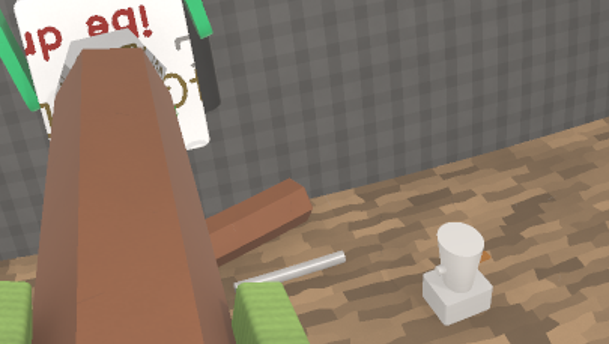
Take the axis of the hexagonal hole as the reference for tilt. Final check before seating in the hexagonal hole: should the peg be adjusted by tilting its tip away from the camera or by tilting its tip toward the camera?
It should be adjusted by tilting its tip 5.2° away from the camera.

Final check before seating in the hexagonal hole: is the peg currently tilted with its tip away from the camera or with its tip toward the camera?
It is tilted with its tip 5.2° toward the camera.

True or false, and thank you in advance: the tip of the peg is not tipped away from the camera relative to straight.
True

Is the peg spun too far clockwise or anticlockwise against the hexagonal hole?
clockwise

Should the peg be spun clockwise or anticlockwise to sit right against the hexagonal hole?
anticlockwise

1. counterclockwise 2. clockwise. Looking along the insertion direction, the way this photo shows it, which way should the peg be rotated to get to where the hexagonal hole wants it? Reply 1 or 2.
1

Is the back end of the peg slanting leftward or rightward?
It slants leftward.

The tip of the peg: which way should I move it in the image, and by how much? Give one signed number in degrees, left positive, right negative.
2.0°
